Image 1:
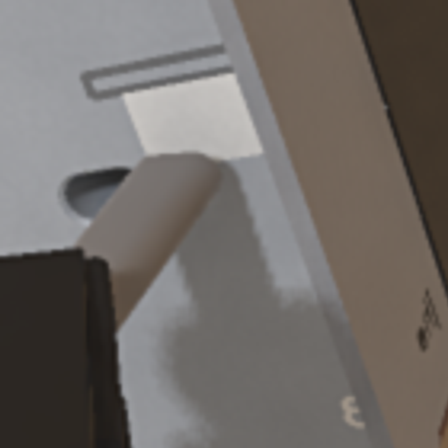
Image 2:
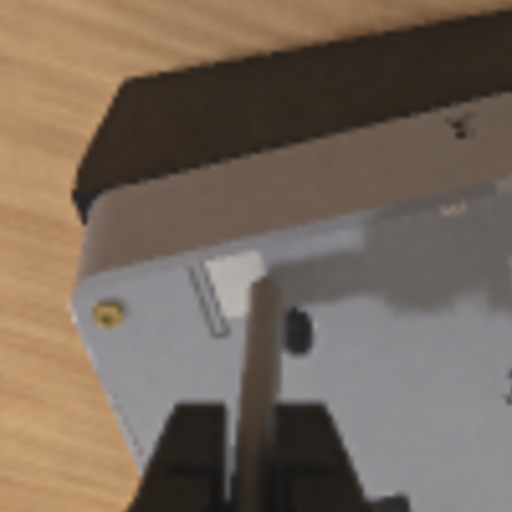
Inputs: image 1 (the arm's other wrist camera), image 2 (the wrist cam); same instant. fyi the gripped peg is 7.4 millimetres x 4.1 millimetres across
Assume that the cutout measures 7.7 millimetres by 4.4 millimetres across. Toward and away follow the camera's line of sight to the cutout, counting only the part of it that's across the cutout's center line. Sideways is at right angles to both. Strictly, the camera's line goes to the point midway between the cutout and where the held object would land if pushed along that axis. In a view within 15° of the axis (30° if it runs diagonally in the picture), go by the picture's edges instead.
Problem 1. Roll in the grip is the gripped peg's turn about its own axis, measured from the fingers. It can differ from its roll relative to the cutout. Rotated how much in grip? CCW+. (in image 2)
+11.7°

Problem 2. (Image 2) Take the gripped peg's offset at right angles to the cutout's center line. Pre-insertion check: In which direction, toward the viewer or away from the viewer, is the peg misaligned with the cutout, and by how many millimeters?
Toward the viewer, 7 mm

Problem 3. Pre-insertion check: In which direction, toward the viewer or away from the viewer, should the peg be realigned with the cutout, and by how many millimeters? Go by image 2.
Away from the viewer, 7 mm

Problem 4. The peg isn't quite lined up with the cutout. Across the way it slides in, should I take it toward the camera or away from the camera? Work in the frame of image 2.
away

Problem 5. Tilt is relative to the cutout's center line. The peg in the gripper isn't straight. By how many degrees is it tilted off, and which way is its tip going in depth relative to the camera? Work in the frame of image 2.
4.3°, tip toward the camera

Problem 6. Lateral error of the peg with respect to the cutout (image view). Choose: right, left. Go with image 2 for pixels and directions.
Left

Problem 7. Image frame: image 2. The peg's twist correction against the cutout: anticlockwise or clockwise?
The twist correction is anticlockwise.

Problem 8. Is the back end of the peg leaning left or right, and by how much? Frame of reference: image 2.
Left, 3.6°

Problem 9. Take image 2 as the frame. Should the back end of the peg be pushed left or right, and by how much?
Right, 3.6°
